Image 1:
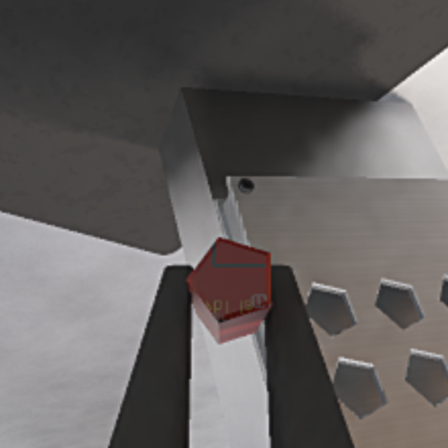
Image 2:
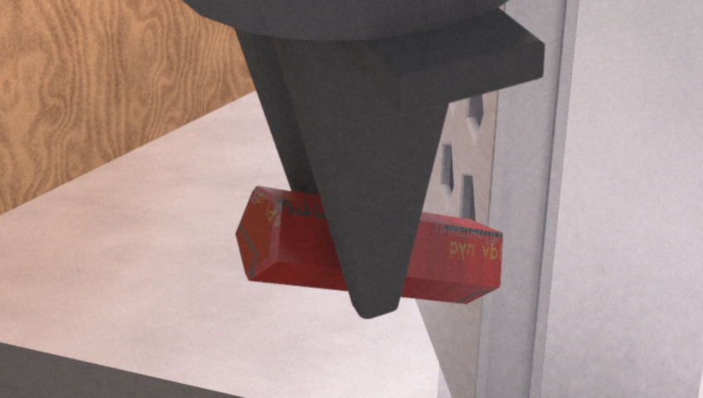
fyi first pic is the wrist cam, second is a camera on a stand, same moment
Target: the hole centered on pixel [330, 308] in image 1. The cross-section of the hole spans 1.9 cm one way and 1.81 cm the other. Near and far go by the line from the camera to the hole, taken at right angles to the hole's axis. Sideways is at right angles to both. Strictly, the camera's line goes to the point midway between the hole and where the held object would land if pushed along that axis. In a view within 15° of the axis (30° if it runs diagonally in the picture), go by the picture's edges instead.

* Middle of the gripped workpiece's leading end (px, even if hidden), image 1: [228, 313]
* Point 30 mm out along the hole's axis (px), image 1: [377, 261]
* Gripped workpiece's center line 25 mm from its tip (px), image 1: [230, 300]
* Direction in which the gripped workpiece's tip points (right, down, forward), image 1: [0.00, 0.23, 0.97]
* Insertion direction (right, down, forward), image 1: [-0.31, 0.53, 0.79]
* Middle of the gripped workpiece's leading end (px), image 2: [481, 261]
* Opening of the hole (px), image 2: [467, 207]
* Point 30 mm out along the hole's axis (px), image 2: [349, 207]
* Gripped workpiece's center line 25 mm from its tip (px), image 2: [387, 249]
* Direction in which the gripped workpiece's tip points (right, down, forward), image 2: [0.84, 0.13, 0.52]
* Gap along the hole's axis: 4.7 mm
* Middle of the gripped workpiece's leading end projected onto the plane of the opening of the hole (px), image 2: [502, 261]
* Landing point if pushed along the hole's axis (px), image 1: [223, 320]
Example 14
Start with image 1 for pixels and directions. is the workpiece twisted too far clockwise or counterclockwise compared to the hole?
clockwise
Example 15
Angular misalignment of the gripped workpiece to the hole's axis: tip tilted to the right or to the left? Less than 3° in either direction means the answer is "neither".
neither
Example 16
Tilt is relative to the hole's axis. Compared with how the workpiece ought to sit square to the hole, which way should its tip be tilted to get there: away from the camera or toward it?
Toward it
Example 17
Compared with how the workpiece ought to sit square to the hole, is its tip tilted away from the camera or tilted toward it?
Away from the camera
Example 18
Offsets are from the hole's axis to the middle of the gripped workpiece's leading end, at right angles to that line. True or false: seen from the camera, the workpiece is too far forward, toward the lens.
True
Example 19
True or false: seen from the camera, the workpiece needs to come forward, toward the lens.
False
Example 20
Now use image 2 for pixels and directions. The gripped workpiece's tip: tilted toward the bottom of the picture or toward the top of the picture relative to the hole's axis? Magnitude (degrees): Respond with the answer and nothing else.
7° down
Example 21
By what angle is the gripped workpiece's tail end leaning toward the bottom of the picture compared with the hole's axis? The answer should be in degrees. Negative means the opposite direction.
-7
